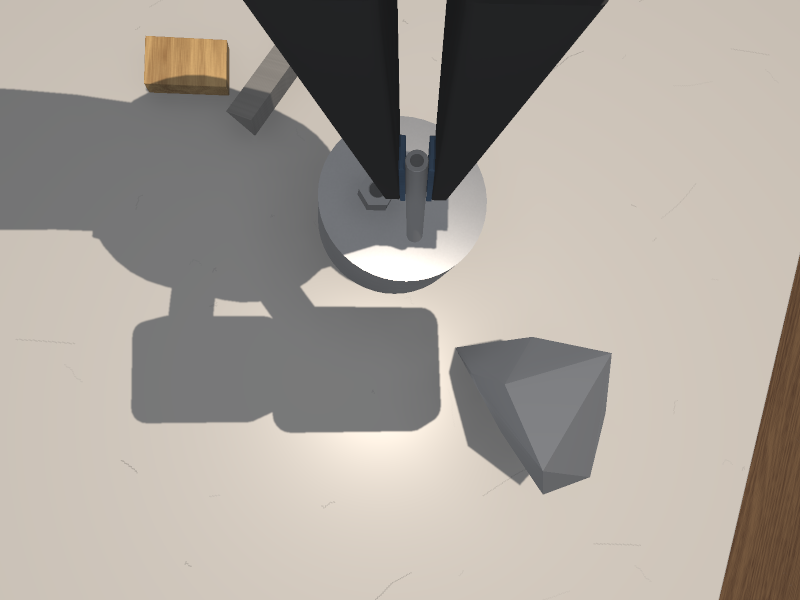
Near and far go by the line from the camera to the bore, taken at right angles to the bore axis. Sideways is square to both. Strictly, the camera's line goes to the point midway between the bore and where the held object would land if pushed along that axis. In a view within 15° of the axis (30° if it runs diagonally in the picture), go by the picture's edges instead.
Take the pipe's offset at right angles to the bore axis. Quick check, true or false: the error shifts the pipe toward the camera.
True

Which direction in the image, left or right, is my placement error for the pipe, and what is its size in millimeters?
Right, 20.2 mm

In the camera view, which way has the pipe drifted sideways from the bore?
To the right

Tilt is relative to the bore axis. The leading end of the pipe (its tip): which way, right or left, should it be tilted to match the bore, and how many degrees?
Left, 9°
